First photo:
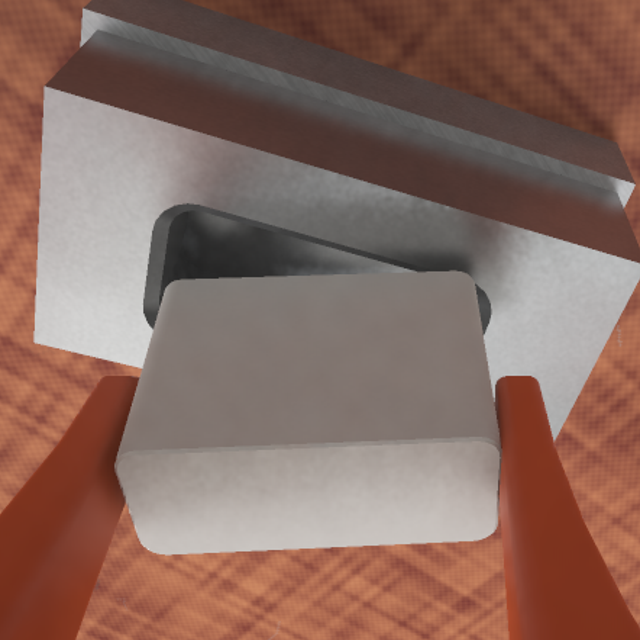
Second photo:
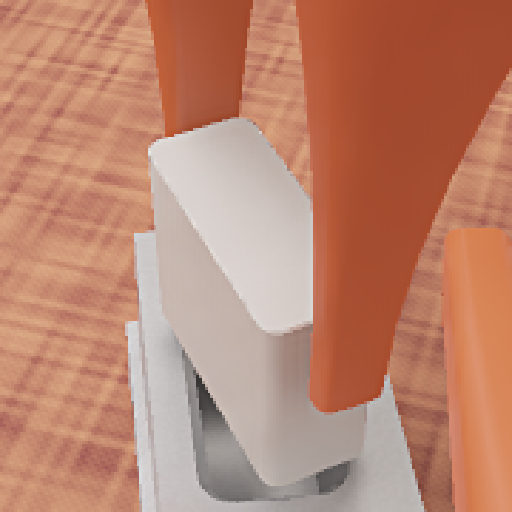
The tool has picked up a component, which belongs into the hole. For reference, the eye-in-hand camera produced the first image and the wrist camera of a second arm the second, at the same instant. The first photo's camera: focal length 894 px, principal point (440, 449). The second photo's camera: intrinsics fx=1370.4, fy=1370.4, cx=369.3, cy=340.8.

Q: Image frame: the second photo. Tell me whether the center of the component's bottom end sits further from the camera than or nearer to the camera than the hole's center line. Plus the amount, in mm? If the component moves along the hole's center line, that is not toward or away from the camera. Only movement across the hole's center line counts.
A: nearer, 1.2 mm

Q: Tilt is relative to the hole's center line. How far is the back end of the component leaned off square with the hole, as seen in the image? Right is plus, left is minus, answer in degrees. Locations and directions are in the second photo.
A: -2°

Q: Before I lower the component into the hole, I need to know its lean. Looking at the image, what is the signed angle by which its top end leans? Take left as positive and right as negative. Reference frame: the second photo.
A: 2°

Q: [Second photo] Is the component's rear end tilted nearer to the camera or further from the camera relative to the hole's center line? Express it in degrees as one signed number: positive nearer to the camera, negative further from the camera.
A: +4

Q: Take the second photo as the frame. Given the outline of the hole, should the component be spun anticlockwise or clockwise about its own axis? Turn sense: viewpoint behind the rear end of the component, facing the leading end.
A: clockwise
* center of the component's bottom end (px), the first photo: (324, 325)
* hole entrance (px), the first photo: (318, 312)
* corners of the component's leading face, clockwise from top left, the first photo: (160, 278), (475, 268), (472, 368), (185, 378)
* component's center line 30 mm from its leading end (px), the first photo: (317, 471)
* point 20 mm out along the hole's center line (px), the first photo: (305, 394)
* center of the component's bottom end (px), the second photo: (259, 375)
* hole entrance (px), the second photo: (258, 382)
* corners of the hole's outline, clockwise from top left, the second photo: (185, 292), (297, 285), (340, 484), (212, 495)
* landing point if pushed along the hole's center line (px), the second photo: (258, 387)
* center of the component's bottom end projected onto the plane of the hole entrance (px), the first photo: (326, 315)
